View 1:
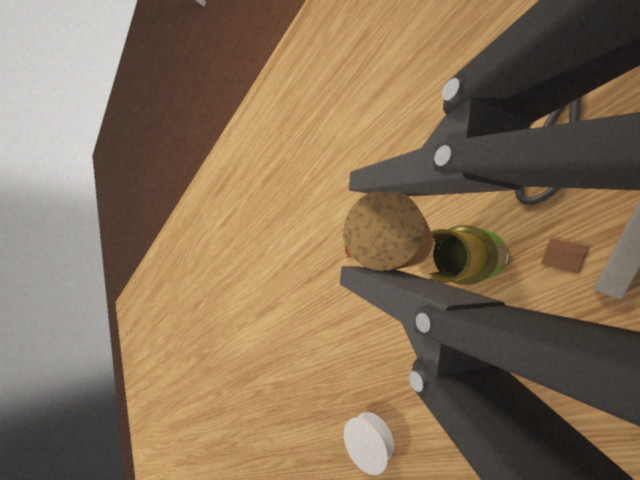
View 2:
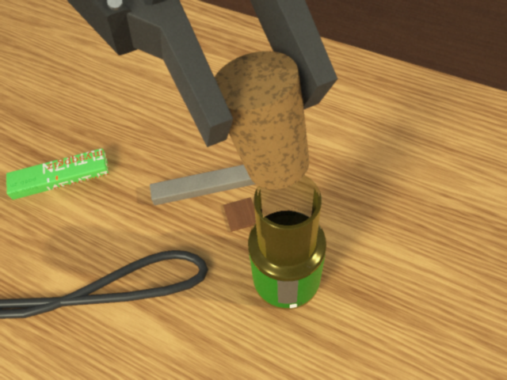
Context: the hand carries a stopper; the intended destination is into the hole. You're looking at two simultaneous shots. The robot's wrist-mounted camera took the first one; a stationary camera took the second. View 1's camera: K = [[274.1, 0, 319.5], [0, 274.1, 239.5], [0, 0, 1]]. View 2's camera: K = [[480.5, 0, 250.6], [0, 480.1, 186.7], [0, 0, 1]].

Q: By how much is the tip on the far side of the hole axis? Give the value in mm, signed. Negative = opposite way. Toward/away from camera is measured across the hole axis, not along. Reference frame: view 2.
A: -8
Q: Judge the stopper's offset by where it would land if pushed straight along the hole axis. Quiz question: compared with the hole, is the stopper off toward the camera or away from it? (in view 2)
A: Toward it
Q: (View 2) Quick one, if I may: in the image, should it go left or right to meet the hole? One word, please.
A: right
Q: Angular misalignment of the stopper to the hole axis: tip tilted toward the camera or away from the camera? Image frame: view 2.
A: Toward
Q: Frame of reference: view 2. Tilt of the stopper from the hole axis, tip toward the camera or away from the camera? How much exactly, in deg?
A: Toward, 7°
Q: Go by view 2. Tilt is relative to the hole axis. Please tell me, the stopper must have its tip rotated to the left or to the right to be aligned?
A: To the left.
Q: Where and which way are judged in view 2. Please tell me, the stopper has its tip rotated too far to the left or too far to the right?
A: Too far to the right.
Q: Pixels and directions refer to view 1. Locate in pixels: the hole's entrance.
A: [440, 255]
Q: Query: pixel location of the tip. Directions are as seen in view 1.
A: [406, 241]
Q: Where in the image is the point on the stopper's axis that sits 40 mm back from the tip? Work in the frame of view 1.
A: [384, 231]
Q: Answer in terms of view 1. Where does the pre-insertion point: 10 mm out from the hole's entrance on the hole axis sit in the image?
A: [435, 256]
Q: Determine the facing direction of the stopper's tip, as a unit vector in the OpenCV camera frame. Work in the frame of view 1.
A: [0.49, 0.11, 0.87]
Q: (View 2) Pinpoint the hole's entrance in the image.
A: [287, 198]
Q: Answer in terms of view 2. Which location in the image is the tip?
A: [278, 164]
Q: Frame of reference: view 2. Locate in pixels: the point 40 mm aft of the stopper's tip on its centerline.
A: [256, 89]
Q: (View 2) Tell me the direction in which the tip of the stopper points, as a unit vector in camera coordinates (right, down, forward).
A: [0.23, 0.61, 0.76]
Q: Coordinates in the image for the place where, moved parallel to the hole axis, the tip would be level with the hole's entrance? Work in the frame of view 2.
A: [279, 212]
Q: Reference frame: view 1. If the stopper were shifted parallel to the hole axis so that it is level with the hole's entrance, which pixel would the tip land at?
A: [434, 243]
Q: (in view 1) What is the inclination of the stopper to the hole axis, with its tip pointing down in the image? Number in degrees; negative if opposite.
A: 4
